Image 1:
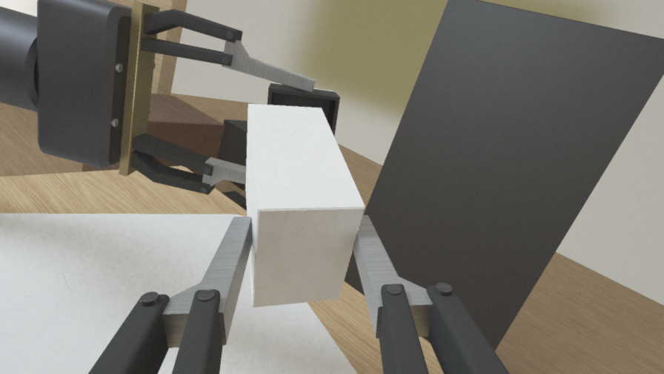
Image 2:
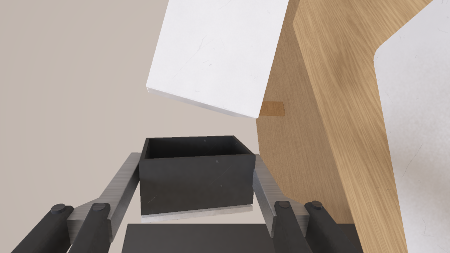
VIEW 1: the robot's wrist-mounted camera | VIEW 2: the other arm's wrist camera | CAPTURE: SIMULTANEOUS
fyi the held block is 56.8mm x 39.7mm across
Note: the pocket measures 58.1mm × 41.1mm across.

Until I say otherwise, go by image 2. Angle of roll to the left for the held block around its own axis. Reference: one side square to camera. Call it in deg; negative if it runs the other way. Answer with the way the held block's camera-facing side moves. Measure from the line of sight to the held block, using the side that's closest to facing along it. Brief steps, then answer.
Across its tip, its midline runs from (148,90) to (243,117)
Square to the camera, that would run from (149,91) to (245,117)
So it's rolled about 9° to the right
Answer: -9
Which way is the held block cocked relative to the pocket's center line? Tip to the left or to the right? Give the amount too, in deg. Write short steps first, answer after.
Tip at (198,104)
50 mm back along its center line: (221,19)
If it were straight, that would be at (199,9)
The difference has a component of 22.7 px to the right
At about 1.85 px/mm, that's 22.7 / 1.85 = 12.3 mm
Its back end leans asin(12.3 / 50) = 14° that way, so its tip points to the left
Answer: Left, 14°
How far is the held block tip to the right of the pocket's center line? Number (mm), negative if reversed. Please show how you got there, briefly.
Tip at (198,104), pocket at (195,145)
Gap along the axis ≈ 27.2 mm
Pushed straight in, it lands at (198,151)
Its miss has a component of 2.4 px to the right
Scale that way ≈ 1.66 px/mm
Offset = 2.4 / 1.66 = 1.4 mm
Answer: 1.4
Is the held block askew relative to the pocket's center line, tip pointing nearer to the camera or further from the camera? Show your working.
If it were straight, the held block would be seen about 83° from end-on
It's seen about 94° from end-on
Its back end leans 94 - 83 = 11° further from the camera, so its tip points nearer to the camera
Answer: Nearer
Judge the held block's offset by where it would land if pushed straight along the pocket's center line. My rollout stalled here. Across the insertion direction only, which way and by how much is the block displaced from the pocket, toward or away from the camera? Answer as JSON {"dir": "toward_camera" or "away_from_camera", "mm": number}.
{"dir": "toward_camera", "mm": 11.4}
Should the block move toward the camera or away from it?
away
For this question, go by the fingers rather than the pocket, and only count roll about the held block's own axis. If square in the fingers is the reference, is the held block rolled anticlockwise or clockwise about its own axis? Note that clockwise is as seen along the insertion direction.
Clockwise
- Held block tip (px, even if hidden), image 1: (281,150)
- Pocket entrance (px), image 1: (299,140)
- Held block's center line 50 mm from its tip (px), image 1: (292,205)
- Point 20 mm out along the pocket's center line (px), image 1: (300,148)
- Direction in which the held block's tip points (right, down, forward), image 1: [-0.22, -0.60, 0.77]
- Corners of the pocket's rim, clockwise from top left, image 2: (149,138), (231,136), (250,153), (144,158)
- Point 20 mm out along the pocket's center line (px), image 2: (195,114)
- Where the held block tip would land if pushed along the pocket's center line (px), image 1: (282,138)
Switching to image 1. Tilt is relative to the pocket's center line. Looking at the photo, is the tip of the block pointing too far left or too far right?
It's pointing too far left.
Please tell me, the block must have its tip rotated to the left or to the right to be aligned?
To the right.
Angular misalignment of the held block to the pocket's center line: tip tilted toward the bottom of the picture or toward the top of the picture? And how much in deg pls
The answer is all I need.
Up, 17°
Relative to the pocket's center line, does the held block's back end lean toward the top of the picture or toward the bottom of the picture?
Down
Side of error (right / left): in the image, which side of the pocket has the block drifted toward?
Left
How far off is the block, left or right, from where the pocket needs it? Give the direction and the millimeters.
11.3 mm left
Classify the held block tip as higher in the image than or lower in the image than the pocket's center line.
Higher
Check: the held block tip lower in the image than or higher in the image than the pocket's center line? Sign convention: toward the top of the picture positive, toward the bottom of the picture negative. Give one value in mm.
1.6
